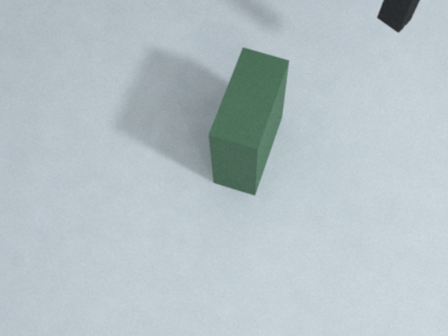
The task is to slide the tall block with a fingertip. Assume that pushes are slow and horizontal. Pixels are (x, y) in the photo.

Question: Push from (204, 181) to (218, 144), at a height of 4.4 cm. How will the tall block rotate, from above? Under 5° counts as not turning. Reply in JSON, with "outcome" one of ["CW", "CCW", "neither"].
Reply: {"outcome": "CW"}

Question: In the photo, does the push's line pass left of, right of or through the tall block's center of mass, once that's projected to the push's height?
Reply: Left of it

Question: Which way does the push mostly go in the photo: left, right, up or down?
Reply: up
